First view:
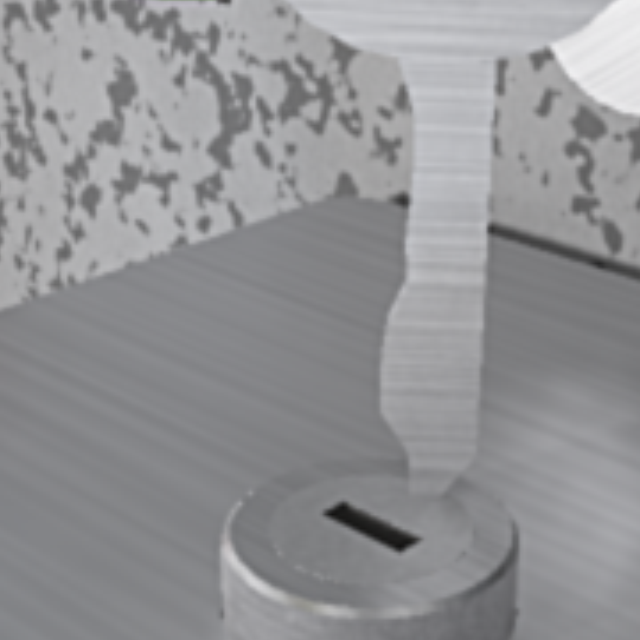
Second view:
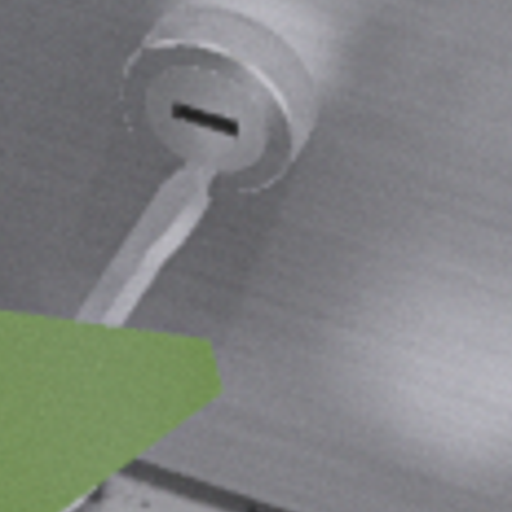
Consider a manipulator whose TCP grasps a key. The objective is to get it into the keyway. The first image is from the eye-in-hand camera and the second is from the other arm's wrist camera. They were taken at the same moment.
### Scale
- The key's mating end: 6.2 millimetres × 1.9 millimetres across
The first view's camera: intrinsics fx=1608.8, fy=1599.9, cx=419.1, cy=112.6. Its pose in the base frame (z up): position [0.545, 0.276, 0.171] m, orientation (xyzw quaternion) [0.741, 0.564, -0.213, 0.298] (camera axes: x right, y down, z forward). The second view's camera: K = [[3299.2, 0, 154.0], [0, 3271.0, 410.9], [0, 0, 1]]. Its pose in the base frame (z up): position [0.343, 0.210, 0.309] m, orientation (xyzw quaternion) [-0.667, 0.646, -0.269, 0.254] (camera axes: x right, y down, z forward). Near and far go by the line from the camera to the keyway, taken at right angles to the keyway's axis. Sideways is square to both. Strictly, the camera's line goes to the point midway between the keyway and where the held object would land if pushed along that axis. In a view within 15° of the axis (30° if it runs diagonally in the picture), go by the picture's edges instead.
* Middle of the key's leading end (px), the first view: (423, 490)
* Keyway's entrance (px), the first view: (371, 527)
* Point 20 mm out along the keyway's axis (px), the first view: (376, 213)
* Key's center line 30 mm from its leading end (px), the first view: (443, 19)
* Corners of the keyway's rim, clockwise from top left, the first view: (320, 514), (343, 501), (424, 539), (400, 554)
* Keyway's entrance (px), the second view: (205, 119)
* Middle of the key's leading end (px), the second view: (205, 163)
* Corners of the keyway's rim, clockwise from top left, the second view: (173, 100), (238, 121), (237, 138), (172, 117)
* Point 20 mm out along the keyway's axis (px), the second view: (115, 254)
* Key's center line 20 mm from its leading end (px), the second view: (116, 302)
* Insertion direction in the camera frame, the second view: [0.41, -0.66, 0.64]
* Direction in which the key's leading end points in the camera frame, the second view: [0.41, -0.67, 0.62]
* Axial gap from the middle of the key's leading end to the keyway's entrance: 0 mm
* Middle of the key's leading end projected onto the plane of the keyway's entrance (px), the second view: (206, 162)
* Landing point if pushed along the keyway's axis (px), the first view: (423, 492)
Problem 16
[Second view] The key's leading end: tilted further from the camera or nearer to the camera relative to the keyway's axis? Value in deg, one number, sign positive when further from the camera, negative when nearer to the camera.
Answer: -1
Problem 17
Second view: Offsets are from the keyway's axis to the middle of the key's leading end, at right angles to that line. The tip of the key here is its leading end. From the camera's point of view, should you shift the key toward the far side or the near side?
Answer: The near side
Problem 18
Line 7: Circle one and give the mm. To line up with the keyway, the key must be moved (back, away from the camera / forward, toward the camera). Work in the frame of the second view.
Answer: Forward, toward the camera, 5 mm
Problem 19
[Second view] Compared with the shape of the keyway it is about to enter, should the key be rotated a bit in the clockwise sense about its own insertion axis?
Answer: Yes
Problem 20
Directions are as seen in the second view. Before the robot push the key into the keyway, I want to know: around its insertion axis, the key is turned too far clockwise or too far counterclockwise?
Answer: Too far counterclockwise
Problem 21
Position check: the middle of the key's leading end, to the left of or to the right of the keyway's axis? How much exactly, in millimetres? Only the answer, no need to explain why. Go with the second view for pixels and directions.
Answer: Right, 2 mm
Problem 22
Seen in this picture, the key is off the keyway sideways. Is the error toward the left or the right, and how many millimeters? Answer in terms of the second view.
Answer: Toward the right, 2 mm
